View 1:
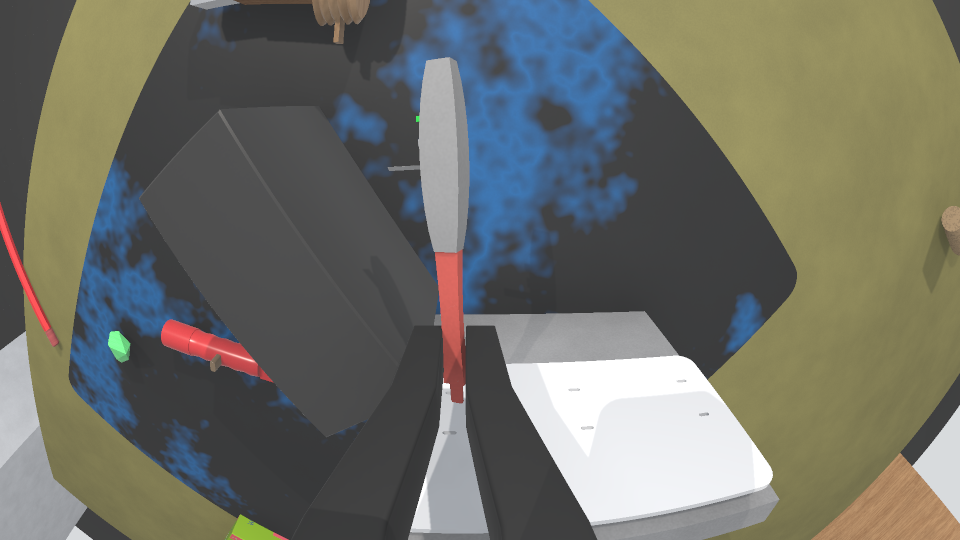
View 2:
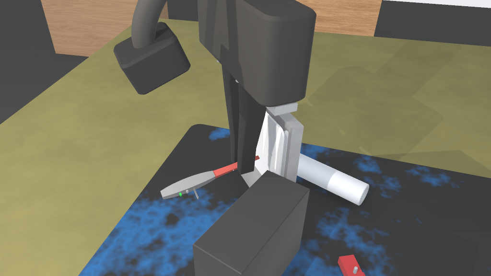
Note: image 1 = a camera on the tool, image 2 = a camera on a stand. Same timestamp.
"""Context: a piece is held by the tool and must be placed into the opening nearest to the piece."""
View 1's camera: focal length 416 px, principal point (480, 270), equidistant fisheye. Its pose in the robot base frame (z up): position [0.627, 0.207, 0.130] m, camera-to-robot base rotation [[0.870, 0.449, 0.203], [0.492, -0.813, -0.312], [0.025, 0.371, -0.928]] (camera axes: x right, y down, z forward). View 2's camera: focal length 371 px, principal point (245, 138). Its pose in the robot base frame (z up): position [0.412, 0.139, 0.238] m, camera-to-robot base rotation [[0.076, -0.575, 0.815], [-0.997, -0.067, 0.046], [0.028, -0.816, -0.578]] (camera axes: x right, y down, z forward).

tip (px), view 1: (457, 401)
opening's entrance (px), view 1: (449, 432)
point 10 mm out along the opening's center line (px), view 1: (448, 406)
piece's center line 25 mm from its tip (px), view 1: (452, 316)
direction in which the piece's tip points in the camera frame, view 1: [0.03, 0.96, 0.26]
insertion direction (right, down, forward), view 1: [-0.01, 0.93, 0.37]
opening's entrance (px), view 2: (271, 154)
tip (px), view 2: (258, 157)
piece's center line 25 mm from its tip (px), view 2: (232, 167)
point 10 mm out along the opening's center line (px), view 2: (261, 157)
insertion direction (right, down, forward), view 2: [0.91, -0.22, 0.36]
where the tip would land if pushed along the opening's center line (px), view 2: (270, 154)
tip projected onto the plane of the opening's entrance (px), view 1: (458, 430)

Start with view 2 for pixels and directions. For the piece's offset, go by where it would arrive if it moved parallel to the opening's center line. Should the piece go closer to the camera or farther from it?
Closer

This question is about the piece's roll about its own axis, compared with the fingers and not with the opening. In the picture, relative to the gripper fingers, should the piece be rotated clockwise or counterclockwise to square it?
It should be rotated counterclockwise.

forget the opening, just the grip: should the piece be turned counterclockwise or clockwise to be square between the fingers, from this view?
counterclockwise

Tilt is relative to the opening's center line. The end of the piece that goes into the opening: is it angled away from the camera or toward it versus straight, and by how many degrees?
Toward the camera, 3°

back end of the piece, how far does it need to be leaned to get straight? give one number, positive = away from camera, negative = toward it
-3°

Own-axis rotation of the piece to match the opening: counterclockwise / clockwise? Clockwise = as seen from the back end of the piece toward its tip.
counterclockwise

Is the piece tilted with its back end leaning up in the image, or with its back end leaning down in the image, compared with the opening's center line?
down

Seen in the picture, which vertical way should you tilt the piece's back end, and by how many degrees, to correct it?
Up, 6°
